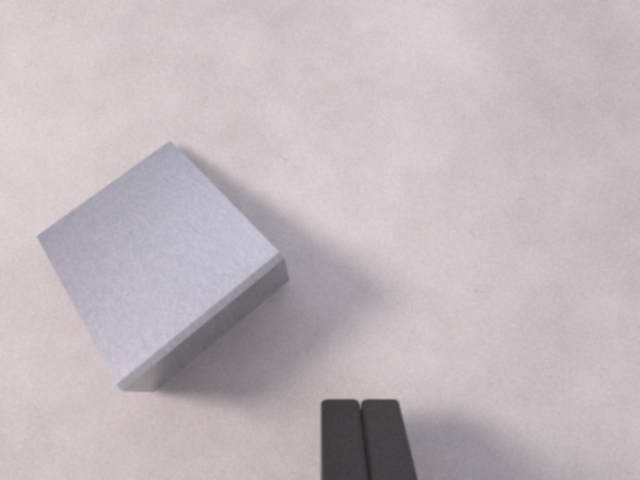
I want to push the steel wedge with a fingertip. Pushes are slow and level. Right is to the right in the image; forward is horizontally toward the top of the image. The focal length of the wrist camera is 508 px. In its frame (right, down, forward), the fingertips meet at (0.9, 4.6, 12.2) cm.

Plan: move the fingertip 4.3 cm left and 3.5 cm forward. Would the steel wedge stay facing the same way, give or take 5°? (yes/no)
yes

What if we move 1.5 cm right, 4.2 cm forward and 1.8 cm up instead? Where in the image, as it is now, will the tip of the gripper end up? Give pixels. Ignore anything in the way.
(423, 244)
